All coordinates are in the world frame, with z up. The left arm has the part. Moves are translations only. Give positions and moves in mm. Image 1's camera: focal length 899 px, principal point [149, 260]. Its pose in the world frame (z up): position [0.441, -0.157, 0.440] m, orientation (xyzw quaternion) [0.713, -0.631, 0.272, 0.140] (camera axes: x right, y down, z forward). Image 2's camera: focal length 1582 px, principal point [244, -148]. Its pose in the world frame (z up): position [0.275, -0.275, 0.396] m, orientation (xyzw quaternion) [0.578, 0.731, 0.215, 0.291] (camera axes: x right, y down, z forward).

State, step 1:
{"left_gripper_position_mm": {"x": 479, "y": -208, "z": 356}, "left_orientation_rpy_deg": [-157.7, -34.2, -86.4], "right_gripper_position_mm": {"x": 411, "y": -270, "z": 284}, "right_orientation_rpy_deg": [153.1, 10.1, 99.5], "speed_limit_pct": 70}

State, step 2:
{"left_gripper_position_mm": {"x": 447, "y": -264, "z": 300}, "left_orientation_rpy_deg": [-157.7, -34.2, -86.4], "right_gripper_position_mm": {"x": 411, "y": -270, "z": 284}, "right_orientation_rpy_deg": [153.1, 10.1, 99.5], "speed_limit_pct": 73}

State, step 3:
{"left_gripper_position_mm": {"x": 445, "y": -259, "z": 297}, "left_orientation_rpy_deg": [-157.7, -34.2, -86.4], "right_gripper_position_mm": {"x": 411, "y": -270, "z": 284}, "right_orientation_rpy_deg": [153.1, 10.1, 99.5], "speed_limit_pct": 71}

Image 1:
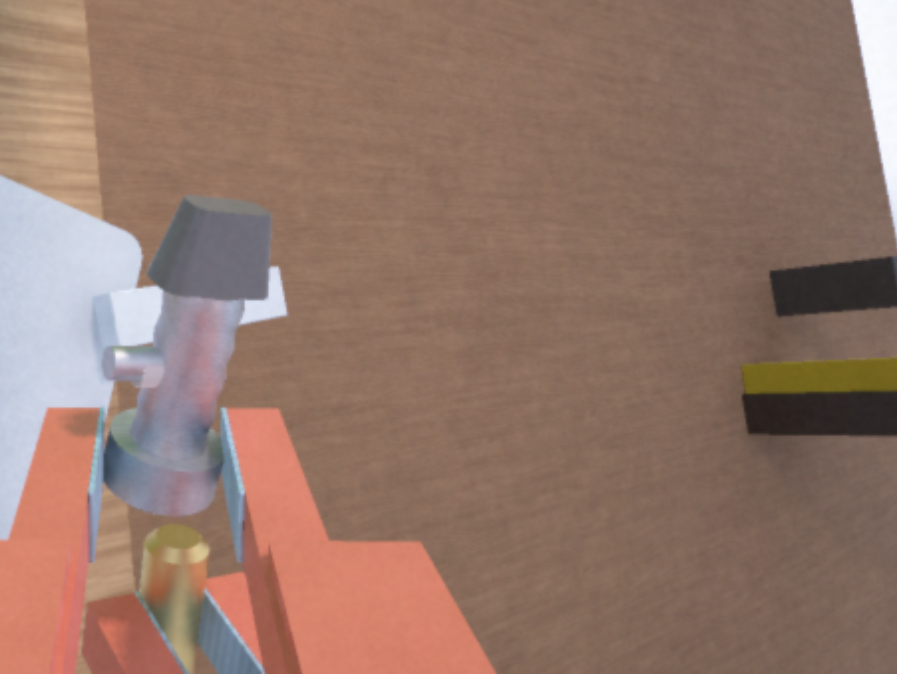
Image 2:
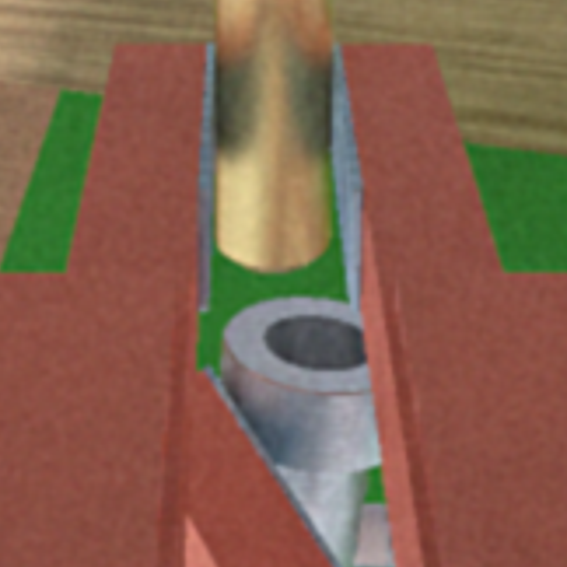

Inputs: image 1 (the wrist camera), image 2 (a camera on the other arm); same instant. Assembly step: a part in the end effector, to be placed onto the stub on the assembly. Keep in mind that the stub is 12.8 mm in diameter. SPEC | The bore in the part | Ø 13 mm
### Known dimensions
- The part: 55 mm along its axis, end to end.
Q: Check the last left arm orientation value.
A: [-157.7, -34.2, -86.4]
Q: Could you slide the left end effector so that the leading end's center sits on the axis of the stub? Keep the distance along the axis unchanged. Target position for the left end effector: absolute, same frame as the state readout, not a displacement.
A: {"x": 446, "y": -264, "z": 299}
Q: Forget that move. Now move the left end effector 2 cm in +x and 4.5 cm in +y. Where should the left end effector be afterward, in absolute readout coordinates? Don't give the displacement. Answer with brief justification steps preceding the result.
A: Now at {"x": 445, "y": -259, "z": 297}
Move by {"x": 20, "y": 45, "z": 0}
x: 445 + 20 = 465
y: -259 + 45 = -214
z: 297 + 0 = 297
So: {"x": 465, "y": -214, "z": 297}
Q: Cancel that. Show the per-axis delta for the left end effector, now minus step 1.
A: {"x": -34, "y": -51, "z": -59}
